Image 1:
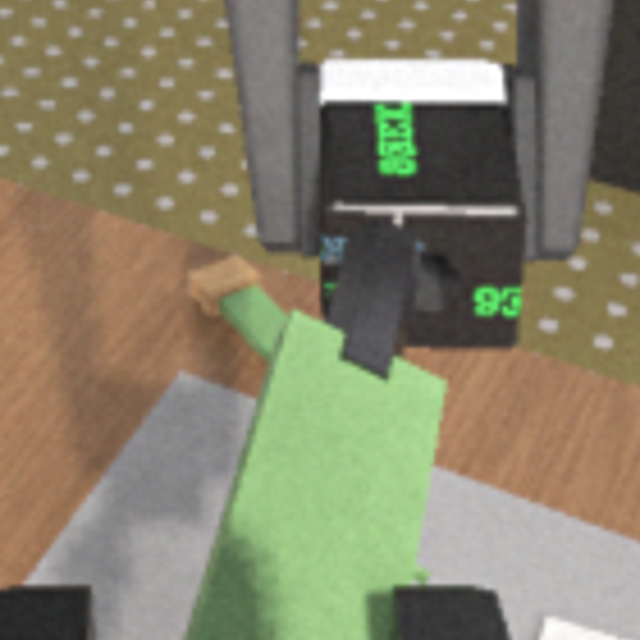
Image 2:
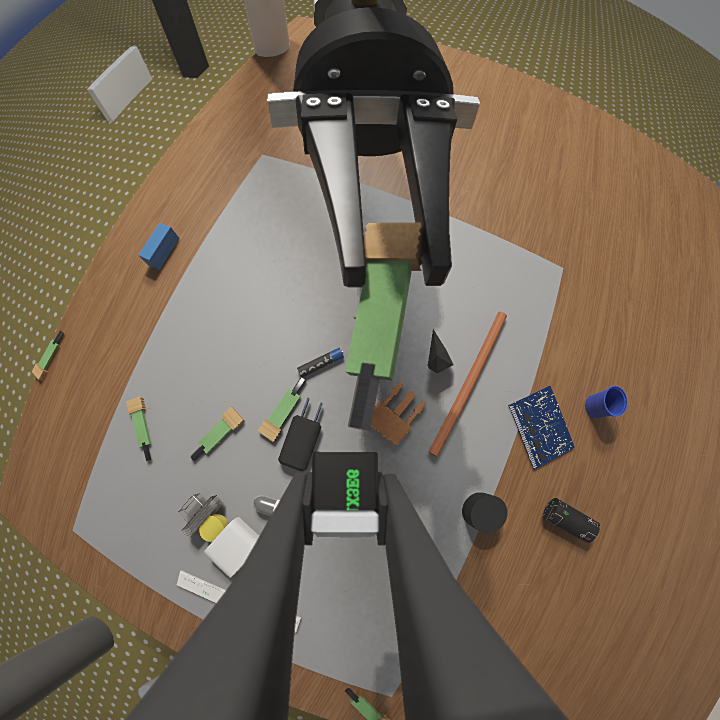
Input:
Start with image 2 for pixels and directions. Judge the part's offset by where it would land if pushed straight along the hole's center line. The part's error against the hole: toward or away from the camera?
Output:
Toward
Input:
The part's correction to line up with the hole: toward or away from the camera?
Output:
Away
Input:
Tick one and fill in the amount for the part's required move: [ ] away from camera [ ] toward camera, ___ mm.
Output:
Away from camera, 10 mm
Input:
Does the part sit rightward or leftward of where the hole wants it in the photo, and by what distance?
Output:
Rightward, 4 mm
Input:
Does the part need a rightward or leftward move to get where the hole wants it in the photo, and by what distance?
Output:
Leftward, 4 mm
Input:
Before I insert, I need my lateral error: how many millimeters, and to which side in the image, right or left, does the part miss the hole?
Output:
4 mm, right
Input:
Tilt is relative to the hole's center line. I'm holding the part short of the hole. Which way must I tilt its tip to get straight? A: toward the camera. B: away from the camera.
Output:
A
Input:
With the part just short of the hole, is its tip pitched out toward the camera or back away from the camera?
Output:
Back away from the camera
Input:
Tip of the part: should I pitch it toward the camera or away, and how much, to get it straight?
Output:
Toward, 4°
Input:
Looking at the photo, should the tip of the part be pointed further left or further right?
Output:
It should be pointed further right.
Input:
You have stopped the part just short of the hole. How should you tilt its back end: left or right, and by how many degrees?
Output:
Left, 11°
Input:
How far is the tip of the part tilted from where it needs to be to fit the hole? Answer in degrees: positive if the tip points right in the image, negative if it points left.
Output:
-11°
